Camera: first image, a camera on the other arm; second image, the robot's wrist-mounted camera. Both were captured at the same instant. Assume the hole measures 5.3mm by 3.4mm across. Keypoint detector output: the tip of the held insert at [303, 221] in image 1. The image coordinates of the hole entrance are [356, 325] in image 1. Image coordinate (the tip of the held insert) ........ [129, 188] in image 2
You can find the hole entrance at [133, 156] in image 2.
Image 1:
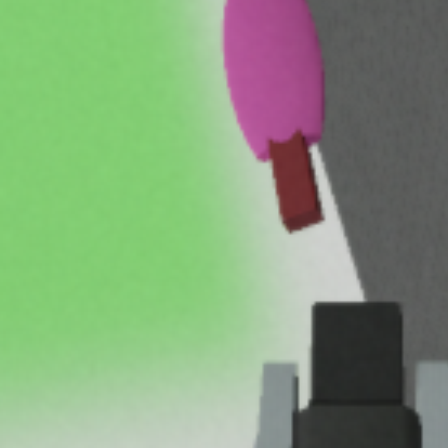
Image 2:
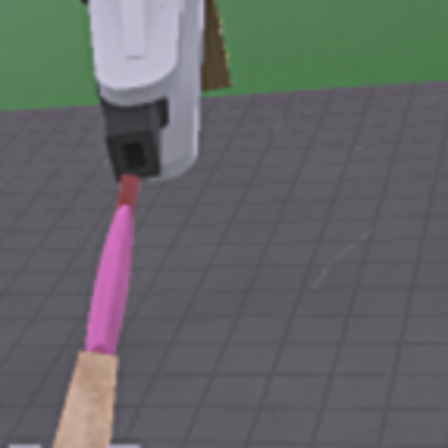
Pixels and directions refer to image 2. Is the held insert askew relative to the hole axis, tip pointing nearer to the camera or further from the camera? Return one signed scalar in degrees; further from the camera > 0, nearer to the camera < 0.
9
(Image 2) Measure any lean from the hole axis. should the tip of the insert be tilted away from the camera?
no
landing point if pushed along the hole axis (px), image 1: [298, 329]
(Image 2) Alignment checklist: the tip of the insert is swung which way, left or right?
right
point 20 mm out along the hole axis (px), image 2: [134, 237]
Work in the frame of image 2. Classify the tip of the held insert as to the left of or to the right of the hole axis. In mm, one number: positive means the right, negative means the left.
-1
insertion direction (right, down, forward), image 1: [0.00, 0.70, -0.72]
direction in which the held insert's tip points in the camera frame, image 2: [0.11, -0.54, 0.84]
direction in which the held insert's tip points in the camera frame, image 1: [0.16, 0.73, -0.67]
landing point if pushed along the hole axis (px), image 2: [129, 124]
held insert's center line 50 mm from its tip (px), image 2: [91, 398]
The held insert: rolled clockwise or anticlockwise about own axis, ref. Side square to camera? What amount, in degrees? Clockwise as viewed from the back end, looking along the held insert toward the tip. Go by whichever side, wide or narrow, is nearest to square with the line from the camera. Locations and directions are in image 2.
Can't tell exactly from this view: probably between 26° clockwise and 6° anticlockwise. I'd look again from closer, or from another side.
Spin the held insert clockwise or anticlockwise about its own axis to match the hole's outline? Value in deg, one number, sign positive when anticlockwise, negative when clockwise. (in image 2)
19
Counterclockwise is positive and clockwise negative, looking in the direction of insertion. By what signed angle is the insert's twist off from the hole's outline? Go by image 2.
-19°
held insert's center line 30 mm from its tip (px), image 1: [270, 49]
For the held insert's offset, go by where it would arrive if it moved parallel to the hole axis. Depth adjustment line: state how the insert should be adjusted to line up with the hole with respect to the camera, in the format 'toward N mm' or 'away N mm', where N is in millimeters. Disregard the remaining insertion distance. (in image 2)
away 6 mm
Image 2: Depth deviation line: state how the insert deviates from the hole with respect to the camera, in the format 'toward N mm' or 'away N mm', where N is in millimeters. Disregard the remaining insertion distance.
toward 6 mm
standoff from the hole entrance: 16 mm
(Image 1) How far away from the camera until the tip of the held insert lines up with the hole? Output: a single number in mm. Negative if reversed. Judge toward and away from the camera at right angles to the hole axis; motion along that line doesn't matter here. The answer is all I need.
-1
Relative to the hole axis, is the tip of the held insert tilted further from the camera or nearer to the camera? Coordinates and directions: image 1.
further
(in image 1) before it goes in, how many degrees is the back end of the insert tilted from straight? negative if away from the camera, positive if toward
+3°
